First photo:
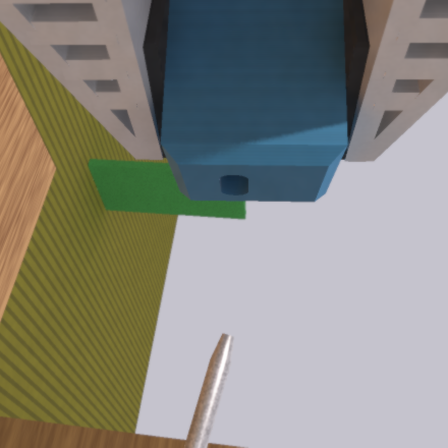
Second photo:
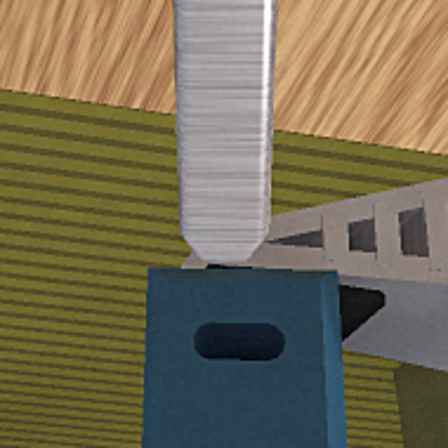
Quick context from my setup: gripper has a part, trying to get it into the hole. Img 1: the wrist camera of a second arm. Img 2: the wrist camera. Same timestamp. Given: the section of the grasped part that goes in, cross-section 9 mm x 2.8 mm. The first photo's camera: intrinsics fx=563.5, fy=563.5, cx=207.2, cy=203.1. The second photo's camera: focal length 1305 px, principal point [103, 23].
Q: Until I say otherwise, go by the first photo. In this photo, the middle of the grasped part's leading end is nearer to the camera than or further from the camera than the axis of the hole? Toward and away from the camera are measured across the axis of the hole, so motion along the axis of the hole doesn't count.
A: further
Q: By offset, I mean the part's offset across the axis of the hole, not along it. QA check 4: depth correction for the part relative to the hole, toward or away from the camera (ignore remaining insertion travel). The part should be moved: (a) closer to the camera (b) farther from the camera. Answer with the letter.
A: a
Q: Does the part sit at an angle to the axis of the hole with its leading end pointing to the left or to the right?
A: right
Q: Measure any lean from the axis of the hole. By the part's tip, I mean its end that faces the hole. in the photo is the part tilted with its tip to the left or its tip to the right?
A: right
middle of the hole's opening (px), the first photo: [234, 185]
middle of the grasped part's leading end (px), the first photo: [228, 335]
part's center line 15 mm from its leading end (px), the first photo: [198, 438]
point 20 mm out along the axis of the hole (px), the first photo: [231, 313]
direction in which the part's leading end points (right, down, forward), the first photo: [0.30, -0.92, 0.25]
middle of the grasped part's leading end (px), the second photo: [223, 254]
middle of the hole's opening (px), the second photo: [238, 341]
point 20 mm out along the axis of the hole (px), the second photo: [238, 270]
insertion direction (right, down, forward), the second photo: [0.09, 0.57, 0.82]
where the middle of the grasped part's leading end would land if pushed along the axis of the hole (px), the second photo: [225, 338]
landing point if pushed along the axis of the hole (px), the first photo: [232, 188]
